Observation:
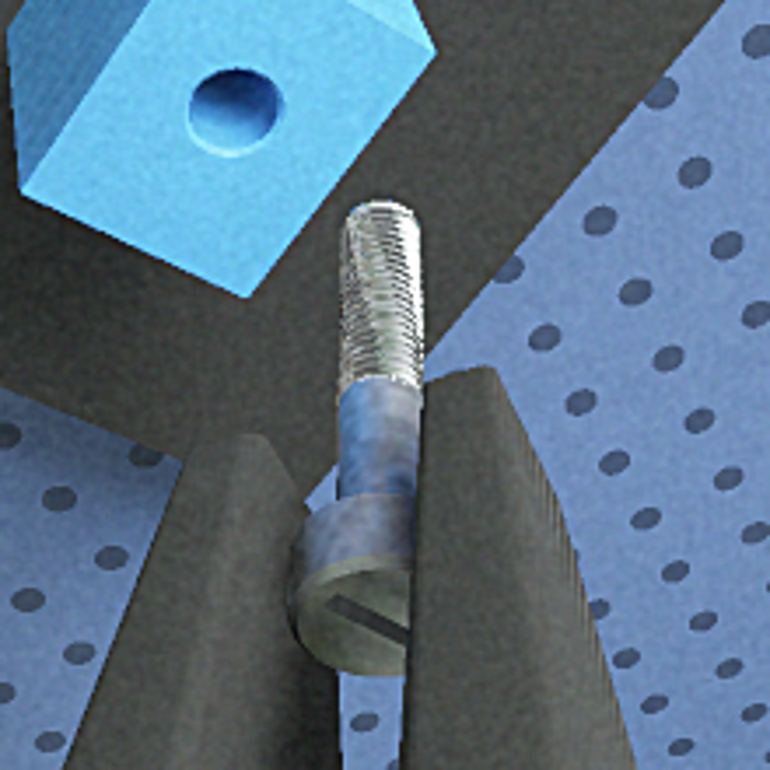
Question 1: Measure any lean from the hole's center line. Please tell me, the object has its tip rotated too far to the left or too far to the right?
Too far to the right.

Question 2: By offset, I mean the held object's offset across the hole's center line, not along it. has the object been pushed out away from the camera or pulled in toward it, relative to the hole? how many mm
pushed out away from the camera, 11.4 mm

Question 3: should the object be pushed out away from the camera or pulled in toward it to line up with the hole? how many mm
pulled in toward the camera, 11.4 mm

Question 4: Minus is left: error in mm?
7.8 mm
